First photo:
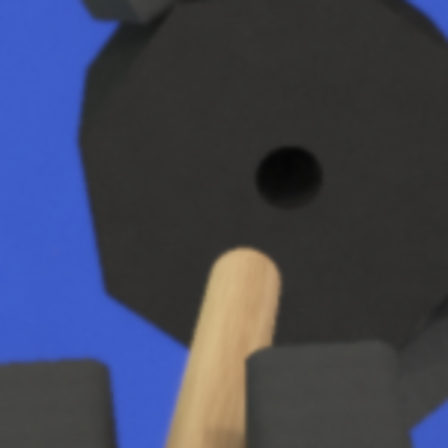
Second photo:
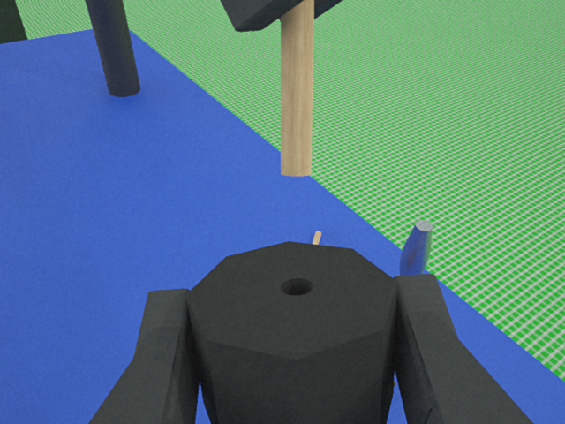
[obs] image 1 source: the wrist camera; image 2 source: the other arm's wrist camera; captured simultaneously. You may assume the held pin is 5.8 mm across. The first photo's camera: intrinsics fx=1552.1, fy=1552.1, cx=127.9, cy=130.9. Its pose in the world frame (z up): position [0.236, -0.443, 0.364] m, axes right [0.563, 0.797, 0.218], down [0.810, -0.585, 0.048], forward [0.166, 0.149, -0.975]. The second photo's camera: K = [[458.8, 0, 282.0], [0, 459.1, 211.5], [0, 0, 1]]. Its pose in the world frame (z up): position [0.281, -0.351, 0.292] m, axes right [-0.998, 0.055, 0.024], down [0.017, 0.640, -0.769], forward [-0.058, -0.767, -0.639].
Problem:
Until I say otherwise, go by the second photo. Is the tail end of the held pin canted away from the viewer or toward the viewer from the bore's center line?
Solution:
away
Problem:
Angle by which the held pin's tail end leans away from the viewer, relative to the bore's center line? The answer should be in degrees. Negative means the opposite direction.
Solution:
8
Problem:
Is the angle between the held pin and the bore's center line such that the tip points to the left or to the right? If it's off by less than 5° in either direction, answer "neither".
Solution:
neither
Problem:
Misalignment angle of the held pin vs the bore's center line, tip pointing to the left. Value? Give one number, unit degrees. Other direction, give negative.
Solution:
3
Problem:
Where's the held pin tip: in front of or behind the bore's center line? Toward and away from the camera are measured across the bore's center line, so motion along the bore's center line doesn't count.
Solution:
behind
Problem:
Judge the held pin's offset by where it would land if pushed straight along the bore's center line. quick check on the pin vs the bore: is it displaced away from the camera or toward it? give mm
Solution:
away from the camera, 6.0 mm
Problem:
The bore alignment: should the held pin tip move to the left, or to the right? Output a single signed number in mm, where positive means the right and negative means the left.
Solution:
-1.0
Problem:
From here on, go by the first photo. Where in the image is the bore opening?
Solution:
(289, 178)
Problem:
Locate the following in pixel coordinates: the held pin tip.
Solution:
(245, 281)
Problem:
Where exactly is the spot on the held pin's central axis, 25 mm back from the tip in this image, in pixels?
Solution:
(215, 423)
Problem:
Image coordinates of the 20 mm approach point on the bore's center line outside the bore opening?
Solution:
(312, 252)
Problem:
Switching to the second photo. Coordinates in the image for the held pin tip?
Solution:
(296, 173)
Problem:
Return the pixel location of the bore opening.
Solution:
(296, 286)
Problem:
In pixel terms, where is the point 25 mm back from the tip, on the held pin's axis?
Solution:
(297, 34)
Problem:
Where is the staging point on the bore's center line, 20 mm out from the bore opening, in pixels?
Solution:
(291, 190)
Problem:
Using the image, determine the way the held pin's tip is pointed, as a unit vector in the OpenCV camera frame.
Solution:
[0.00, 0.97, 0.24]
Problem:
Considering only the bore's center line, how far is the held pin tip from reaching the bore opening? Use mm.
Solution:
21.3 mm
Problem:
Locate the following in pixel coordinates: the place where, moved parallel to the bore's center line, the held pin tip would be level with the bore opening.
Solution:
(301, 271)
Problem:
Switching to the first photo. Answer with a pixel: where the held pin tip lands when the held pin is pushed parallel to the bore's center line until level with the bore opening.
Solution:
(229, 199)
